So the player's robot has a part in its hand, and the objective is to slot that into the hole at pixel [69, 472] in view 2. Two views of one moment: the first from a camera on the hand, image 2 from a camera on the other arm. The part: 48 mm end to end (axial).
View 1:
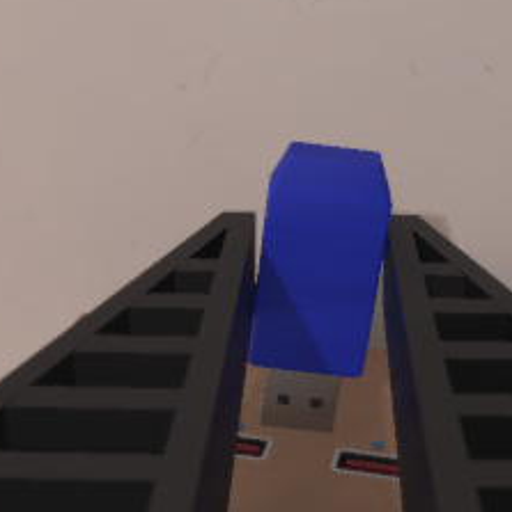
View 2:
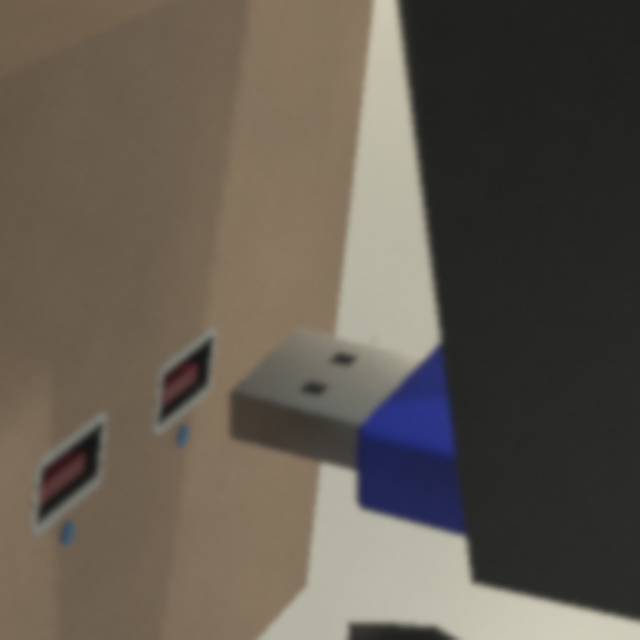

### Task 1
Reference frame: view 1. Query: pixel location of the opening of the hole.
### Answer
(373, 464)

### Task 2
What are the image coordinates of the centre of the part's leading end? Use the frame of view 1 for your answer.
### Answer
(295, 421)

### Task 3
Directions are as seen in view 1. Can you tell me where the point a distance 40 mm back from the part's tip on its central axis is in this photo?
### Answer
(328, 201)

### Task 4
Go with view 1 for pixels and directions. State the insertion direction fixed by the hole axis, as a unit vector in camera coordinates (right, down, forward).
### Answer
[-0.01, 0.94, 0.33]

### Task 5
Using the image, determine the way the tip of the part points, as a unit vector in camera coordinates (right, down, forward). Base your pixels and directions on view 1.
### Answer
[-0.13, 0.92, 0.36]

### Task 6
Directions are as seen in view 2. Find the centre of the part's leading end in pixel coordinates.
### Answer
(263, 382)

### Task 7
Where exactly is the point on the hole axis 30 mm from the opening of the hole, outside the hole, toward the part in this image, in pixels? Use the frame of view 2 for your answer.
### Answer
(442, 557)

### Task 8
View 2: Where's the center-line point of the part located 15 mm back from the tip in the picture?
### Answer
(438, 425)

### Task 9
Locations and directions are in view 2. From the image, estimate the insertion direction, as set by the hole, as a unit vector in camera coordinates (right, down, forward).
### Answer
[-0.88, -0.21, 0.42]

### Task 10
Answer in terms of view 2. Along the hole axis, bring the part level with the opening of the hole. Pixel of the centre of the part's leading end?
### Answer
(134, 356)

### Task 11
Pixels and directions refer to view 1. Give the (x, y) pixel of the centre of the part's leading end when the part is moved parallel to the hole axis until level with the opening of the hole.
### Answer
(295, 477)

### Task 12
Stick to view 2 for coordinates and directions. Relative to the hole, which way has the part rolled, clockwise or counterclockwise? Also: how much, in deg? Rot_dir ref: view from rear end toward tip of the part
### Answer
counterclockwise, 11.0 deg

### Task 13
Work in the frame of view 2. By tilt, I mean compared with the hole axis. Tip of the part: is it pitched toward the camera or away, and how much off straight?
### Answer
Away, 6.4°

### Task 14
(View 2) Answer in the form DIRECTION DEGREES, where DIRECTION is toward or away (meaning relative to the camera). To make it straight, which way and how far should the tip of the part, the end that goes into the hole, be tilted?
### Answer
toward 6.4

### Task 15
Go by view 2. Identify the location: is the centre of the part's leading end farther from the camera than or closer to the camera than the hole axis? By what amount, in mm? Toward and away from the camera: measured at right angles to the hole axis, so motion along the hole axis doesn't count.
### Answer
farther, 9.1 mm

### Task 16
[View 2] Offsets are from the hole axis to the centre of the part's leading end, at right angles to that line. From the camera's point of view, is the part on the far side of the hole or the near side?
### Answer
The far side

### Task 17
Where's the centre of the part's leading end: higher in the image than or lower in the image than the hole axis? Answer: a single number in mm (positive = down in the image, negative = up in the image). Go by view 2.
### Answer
-10.3

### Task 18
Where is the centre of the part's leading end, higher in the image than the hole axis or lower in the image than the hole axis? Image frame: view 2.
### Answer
higher

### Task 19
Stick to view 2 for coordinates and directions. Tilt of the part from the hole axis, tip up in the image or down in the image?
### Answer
up

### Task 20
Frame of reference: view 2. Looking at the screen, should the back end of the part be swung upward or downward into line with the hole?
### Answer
upward

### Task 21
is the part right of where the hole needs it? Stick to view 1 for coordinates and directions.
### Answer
no

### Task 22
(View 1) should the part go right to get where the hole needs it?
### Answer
yes
